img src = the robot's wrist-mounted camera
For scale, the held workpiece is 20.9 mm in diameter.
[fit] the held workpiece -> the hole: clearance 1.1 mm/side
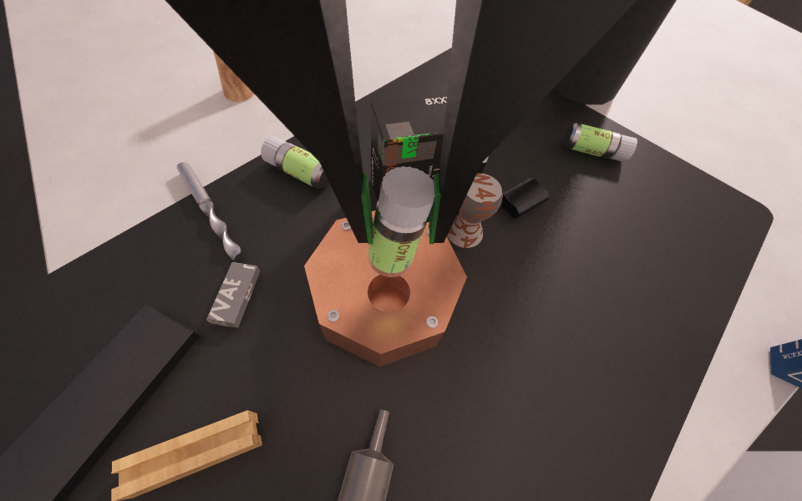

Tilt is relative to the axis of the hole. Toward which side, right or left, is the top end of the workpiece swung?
right
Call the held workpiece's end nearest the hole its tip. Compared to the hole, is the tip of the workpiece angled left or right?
Left.
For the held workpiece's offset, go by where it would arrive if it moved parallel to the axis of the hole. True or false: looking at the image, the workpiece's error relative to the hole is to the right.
False
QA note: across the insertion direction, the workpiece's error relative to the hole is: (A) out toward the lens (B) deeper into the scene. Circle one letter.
B
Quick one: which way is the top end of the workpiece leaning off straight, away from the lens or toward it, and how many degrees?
Away from the lens, 3°
